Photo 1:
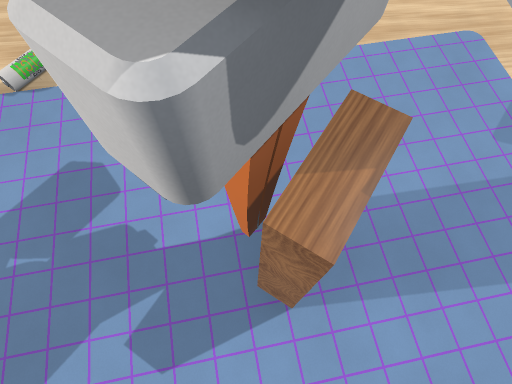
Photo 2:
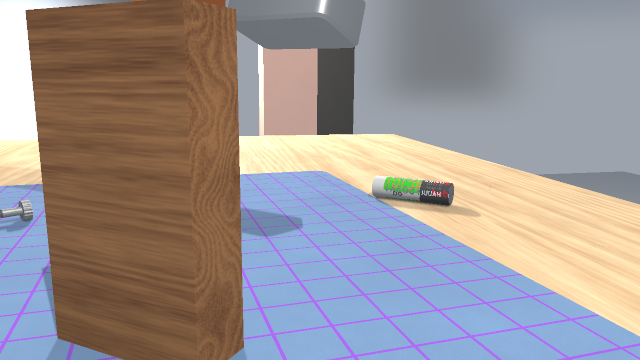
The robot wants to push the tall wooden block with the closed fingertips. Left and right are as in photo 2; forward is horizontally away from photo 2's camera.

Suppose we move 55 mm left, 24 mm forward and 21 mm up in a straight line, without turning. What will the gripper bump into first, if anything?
Nothing
